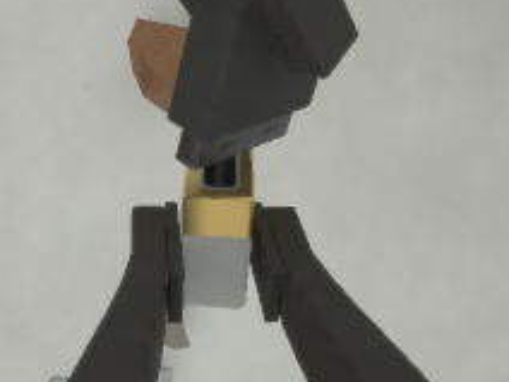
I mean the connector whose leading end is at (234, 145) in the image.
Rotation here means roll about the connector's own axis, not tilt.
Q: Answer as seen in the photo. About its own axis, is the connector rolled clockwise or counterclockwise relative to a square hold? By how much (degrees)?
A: 9° counterclockwise

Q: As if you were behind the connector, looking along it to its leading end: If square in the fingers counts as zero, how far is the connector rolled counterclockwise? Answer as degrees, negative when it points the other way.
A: 9
